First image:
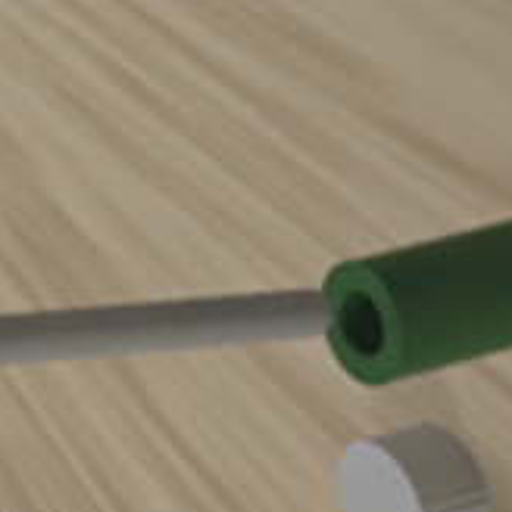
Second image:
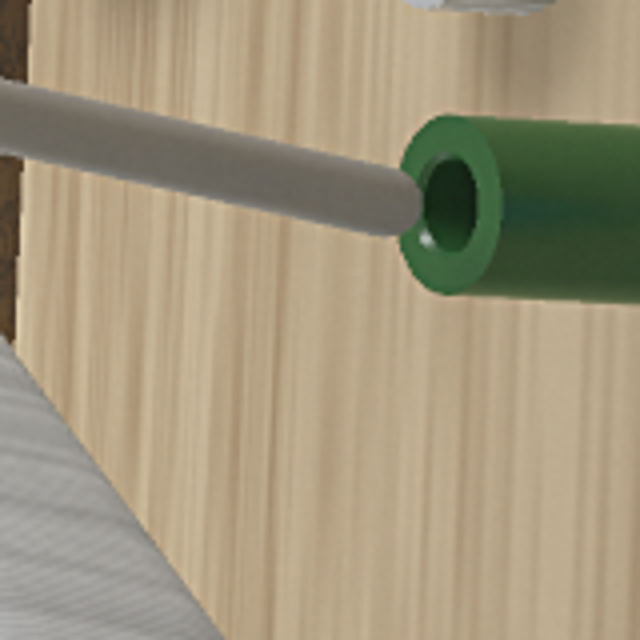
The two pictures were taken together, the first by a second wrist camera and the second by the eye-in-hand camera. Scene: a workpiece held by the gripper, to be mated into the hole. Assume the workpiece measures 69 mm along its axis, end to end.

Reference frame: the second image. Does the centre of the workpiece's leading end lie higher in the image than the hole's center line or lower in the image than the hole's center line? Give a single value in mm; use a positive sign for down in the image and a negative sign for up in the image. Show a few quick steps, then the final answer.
Tip at (414, 209), hole at (445, 204)
Gap along the axis ≈ 4.0 mm
Pushed straight in, it lands at (469, 212)
Its miss has a component of 6.1 px down in the image
Scale that way ≈ 13.85 px/mm
Offset = 6.1 / 13.85 = 0.4 mm
Answer: 0.4
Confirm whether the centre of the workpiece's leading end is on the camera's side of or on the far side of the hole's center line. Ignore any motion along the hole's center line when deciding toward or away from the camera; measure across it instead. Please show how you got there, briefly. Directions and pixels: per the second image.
The second image: tip at (414, 209), hole at (445, 204)
The first image: tip at (330, 311), hole at (359, 324)
Let g be the gap along the axis, d the offset away from the second image's camera, and s the offset downward in the second image
s ≈ 0.4 mm
In the second image it looks 1.9 mm out along the axis: 0.85 g + 0.52 d = 1.9
In the first image it looks -2.0 mm across the axis (down is positive): 0.76 d + 0.65 s = -2.0
Solving: g = 4.1 mm, d = -3.0 mm
Answer: camera's side
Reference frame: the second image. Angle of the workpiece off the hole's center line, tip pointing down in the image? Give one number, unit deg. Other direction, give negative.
9
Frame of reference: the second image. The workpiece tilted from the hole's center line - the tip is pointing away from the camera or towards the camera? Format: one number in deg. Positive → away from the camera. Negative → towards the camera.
5
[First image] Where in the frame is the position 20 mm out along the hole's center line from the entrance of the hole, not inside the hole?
(180, 371)
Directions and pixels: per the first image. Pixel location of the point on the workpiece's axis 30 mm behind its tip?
(35, 337)
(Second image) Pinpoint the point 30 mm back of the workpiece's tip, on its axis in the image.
(20, 120)
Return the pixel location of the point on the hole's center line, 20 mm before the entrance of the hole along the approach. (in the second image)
(175, 189)
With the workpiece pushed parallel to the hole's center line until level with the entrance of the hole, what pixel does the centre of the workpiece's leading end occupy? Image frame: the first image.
(365, 302)
